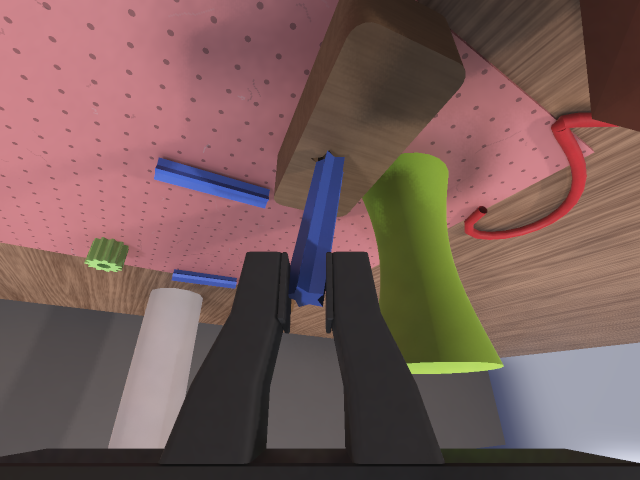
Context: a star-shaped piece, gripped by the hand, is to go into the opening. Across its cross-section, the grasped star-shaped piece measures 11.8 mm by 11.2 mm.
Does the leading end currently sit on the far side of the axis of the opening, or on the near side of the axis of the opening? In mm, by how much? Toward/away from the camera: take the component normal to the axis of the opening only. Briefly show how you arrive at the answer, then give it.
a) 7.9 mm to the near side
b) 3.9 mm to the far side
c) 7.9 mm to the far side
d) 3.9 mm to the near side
Leading end at (331,163), opening at (327,162)
Gap along the axis ≈ 4.0 mm
Pushed straight in, it lands at (331,156)
Its miss has a component of 6.7 px to the near side
Scale that way ≈ 1.72 px/mm
Offset = 6.7 / 1.72 = 3.9 mm
=> d

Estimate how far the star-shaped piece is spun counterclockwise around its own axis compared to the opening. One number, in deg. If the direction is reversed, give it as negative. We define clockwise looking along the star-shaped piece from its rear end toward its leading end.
22

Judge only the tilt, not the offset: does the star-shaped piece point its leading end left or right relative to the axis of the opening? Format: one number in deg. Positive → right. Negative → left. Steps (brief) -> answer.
Leading end at (331,163)
50 mm back along its center line: (311,266)
If it were straight, that would be at (334,282)
The difference has a component of 22.1 px left
At about 3.25 px/mm, that's 22.1 / 3.25 = 6.8 mm
Its rear end leans asin(6.8 / 50) = 8° that way, so its leading end points right
=> 8

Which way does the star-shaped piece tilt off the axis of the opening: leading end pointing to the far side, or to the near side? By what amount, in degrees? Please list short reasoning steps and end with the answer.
If it were straight, the star-shaped piece would be seen about 48° from end-on
It's seen about 37° from end-on
Its rear end leans 48 - 37 = 11° to the near side, so its leading end points to the far side
=> far side, 11°
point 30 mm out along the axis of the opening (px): (328,224)
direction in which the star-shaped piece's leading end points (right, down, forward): [0.14, -0.76, 0.63]
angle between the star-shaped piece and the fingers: 14°
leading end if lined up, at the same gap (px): (327,170)
